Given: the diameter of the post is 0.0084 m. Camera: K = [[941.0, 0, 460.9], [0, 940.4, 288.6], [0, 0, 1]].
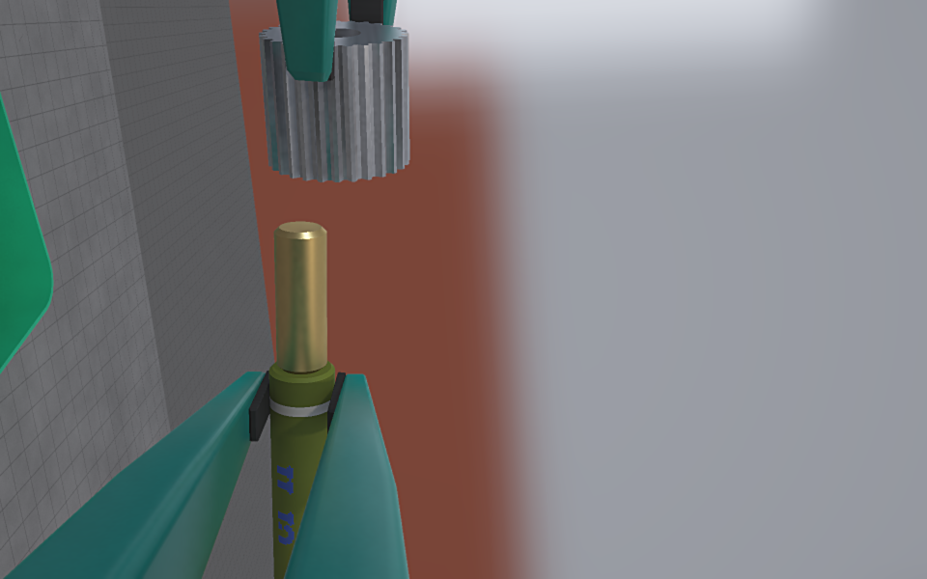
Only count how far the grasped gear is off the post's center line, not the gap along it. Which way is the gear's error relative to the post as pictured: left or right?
Right
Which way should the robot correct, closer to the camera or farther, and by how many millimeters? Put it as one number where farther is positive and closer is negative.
-13.9 mm
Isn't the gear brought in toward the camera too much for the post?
No
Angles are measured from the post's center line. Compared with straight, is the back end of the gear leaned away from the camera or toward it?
Toward the camera
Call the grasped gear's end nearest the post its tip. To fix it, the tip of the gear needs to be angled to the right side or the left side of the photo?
It needs to be angled to the left side.
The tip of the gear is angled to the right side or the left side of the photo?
It is angled to the right side.
